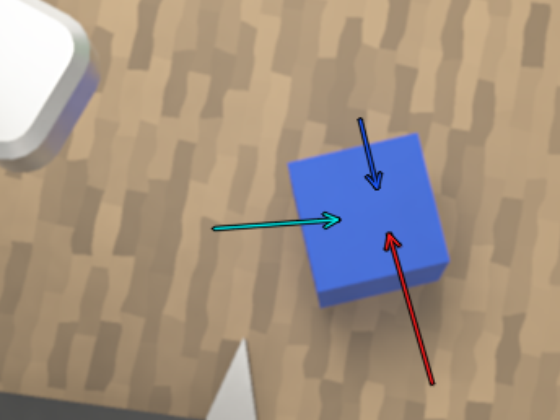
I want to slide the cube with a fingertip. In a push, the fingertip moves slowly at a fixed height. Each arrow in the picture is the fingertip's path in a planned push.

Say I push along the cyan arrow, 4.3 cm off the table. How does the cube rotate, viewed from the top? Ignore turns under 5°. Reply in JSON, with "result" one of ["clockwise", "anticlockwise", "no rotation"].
{"result": "no rotation"}
